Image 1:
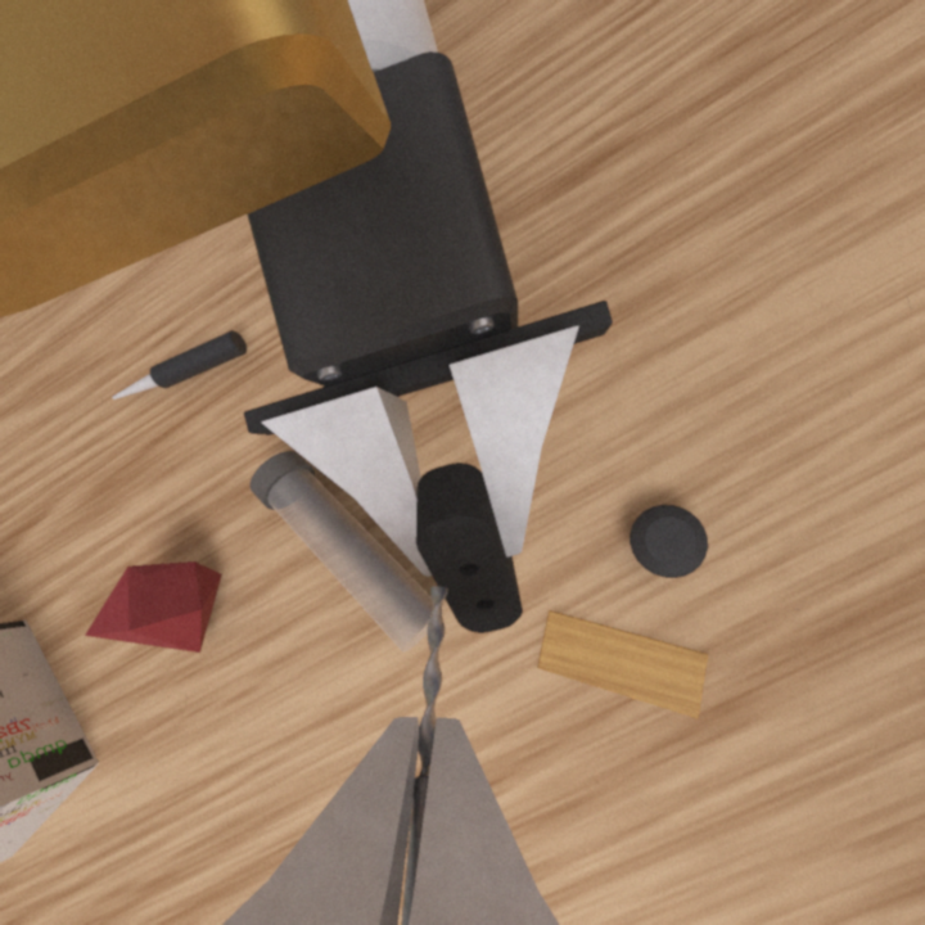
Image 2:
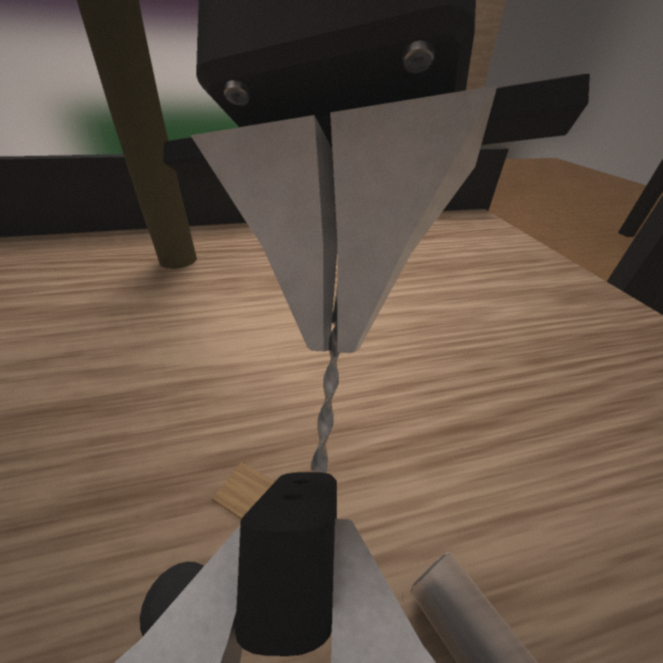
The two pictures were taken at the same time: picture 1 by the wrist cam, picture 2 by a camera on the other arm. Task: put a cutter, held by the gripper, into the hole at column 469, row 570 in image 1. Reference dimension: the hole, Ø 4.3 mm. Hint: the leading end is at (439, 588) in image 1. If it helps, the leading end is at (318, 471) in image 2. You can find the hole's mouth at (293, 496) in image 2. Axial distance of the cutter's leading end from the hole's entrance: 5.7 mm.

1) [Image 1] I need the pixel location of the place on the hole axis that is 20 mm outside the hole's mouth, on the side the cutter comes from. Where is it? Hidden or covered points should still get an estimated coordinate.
(477, 658)

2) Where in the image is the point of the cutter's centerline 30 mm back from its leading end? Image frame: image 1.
(426, 760)

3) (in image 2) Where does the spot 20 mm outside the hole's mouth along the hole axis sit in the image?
(294, 400)

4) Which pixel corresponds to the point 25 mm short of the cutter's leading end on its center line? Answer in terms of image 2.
(334, 353)

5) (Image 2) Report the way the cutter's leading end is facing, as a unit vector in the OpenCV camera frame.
[-0.13, 0.94, -0.32]

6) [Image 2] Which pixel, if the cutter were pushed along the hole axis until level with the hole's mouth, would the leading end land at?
(318, 502)

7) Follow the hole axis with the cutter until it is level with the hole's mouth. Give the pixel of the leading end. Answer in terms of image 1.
(438, 566)

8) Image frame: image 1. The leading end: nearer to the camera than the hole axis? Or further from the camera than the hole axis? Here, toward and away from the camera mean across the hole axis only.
Nearer

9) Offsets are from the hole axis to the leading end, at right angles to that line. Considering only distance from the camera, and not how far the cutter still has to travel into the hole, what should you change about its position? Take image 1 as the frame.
Move it farther from the camera

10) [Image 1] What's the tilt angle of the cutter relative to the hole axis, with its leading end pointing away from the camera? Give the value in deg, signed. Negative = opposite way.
-8

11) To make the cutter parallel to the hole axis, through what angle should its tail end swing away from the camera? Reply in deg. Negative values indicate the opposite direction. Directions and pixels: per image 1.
-8

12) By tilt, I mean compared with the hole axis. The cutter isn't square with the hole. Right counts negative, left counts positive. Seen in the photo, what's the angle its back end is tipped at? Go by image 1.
6°

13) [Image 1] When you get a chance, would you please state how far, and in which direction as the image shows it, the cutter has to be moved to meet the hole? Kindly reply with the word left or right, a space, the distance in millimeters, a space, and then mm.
right 6.6 mm
